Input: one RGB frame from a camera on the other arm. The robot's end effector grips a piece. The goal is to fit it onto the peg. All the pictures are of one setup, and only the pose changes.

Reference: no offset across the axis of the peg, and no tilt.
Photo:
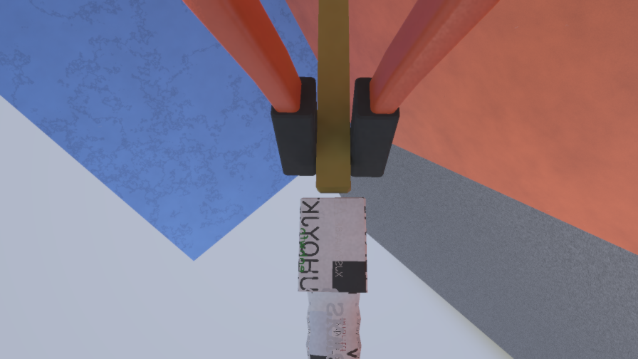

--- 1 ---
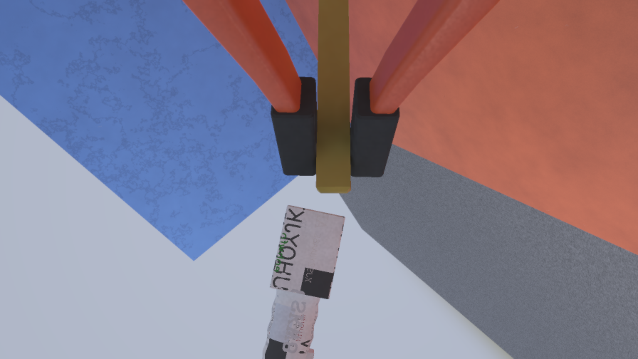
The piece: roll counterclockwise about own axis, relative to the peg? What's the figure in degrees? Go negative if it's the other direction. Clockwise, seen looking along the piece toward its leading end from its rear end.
-10
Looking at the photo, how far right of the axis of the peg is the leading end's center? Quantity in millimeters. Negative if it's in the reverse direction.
-4.7
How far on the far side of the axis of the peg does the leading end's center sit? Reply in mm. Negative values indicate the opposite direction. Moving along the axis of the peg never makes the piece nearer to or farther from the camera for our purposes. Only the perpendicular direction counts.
9.1
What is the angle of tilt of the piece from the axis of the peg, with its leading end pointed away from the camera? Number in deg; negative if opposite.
-10
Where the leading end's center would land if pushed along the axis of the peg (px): (315, 200)
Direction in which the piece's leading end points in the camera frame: [0.20, -0.98, 0.09]

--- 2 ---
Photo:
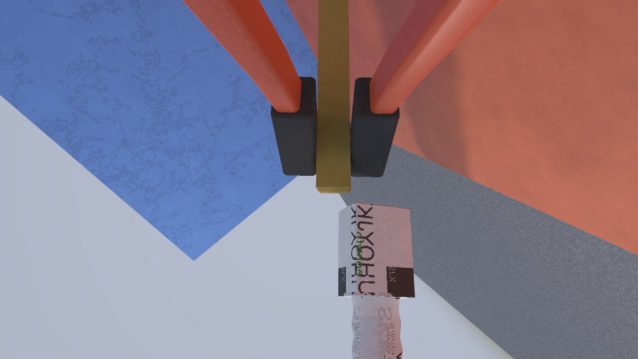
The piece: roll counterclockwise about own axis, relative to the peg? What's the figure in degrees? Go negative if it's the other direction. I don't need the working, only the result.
-26
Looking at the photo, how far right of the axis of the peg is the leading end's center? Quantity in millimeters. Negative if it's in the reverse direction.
10.0
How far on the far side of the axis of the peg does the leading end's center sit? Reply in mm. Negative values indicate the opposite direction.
4.6
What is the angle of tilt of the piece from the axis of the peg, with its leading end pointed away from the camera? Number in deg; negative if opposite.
4
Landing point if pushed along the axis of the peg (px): (372, 196)
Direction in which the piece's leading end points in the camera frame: [0.02, -0.94, 0.33]

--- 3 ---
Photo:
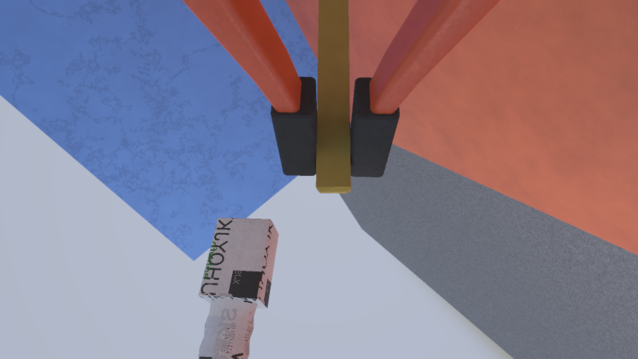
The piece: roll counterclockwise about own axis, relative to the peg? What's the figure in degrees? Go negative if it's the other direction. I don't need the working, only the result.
2
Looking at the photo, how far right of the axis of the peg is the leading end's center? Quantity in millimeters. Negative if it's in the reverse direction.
-22.3
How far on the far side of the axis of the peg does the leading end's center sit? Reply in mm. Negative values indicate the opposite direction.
17.5
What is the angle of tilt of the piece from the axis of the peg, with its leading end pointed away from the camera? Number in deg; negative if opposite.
15
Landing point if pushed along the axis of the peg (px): (250, 204)
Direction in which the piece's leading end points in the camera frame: [0.09, -0.85, 0.52]

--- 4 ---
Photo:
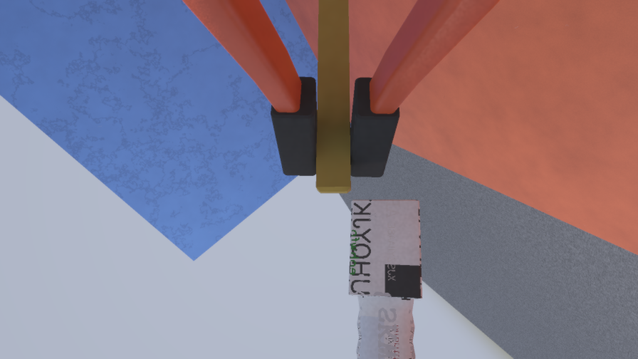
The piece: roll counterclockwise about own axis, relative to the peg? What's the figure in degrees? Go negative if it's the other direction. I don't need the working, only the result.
6
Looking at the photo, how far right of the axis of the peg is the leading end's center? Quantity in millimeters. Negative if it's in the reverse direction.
12.7
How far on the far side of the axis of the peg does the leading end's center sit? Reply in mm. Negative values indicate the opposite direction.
-0.4
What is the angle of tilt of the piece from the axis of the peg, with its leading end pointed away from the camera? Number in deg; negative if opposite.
4
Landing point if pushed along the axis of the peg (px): (384, 191)
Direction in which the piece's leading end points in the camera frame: [0.06, -0.94, 0.33]

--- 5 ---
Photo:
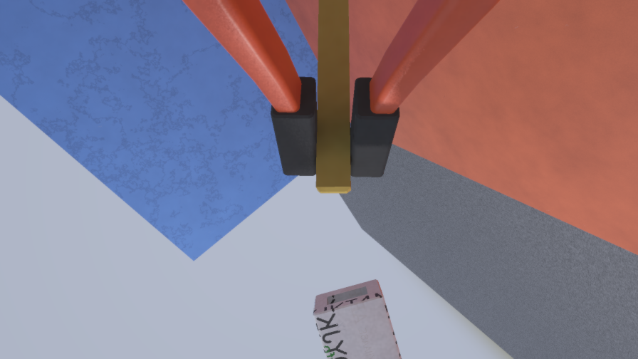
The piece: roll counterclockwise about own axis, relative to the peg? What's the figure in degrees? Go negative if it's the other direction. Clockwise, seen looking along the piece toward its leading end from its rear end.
-1
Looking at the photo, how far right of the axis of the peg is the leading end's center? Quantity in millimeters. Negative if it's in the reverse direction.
3.0
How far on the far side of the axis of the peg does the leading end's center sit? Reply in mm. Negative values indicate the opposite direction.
-3.1
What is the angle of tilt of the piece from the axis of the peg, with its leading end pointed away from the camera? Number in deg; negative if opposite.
-20
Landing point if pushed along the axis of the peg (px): (345, 189)
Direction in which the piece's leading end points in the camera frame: [-0.28, -0.96, -0.06]

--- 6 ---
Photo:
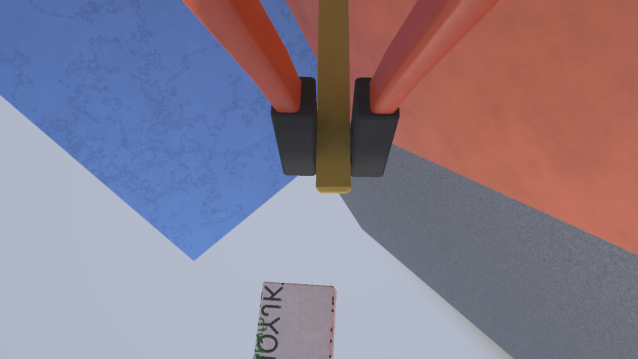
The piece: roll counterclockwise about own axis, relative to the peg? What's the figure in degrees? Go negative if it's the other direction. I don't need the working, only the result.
0
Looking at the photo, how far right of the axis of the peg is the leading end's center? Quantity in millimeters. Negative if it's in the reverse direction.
-7.4
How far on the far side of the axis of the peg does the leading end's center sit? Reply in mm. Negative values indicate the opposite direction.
-3.5
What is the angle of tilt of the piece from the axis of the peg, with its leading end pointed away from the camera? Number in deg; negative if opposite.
6
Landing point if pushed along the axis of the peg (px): (303, 188)
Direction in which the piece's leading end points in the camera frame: [0.07, -0.93, 0.37]
